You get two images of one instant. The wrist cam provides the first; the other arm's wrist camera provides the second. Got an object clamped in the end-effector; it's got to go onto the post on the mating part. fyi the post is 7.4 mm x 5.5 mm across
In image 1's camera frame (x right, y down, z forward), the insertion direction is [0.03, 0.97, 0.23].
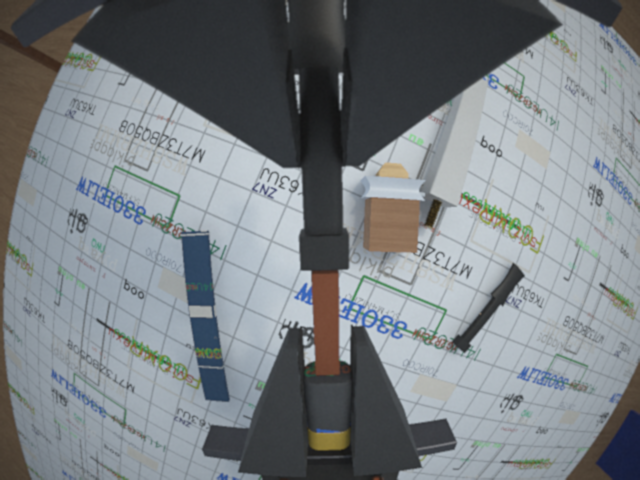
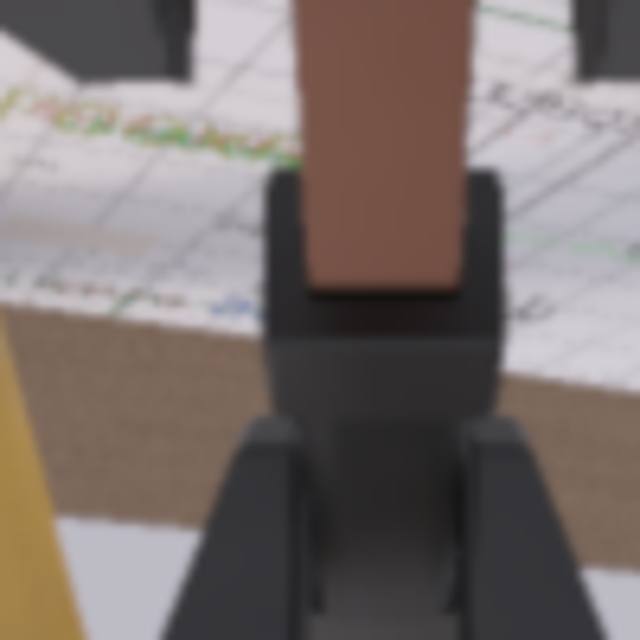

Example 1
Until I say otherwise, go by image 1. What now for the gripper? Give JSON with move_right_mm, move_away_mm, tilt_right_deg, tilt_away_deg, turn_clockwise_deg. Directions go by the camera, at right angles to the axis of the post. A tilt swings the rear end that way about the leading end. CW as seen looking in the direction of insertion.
{"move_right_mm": 0.0, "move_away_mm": 0.0, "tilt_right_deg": 0, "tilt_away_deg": 0, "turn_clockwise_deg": 0}

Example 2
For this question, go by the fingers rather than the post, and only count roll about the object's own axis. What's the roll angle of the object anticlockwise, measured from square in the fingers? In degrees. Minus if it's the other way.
0
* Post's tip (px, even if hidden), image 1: [324, 267]
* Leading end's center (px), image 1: [324, 264]
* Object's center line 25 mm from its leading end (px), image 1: [321, 170]
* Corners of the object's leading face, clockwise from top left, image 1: [302, 259], [346, 258], [349, 270], [300, 271]
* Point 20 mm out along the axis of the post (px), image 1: [322, 193]
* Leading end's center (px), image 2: [383, 251]
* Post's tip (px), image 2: [383, 243]
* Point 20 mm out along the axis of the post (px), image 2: [383, 404]
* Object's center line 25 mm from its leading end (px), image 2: [383, 443]
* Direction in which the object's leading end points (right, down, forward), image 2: [0.00, -0.33, -0.94]
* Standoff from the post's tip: 0.9 mm
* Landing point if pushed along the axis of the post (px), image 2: [383, 243]
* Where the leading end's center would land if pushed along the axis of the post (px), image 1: [324, 267]

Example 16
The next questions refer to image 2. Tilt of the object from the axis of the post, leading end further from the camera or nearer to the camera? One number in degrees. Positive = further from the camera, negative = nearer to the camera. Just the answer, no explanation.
0
